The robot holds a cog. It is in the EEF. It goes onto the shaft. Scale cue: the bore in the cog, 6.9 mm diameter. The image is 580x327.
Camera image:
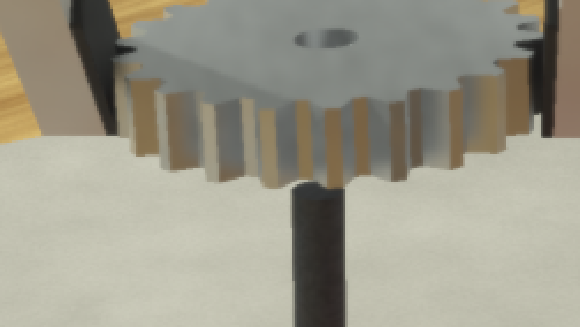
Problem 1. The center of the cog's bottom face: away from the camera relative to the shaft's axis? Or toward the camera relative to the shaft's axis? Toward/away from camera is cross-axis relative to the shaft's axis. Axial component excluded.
Toward
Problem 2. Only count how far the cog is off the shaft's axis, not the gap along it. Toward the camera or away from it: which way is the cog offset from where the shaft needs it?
Toward
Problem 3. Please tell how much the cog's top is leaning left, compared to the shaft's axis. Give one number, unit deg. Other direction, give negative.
2
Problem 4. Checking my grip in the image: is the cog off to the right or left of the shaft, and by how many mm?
Right, 1 mm
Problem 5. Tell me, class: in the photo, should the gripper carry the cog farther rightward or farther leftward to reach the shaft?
It should carry it farther leftward.
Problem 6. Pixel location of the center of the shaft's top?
(317, 190)
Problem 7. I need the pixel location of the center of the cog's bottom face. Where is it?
(329, 113)
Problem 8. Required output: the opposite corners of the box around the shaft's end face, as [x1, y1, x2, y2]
[291, 180, 344, 200]
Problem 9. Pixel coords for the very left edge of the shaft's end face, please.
(290, 190)
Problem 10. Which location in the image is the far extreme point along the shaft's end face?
(317, 180)
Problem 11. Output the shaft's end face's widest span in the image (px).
53 px
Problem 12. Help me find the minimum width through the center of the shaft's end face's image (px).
19 px
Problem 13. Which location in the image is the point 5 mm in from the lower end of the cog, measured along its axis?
(327, 67)
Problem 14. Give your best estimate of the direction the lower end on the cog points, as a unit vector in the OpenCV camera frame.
[0.06, 0.88, 0.47]
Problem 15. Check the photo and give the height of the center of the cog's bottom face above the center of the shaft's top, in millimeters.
9 mm
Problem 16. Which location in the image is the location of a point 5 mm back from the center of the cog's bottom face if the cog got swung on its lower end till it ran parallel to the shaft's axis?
(328, 67)
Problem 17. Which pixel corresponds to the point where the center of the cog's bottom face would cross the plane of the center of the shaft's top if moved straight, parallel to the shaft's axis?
(330, 193)
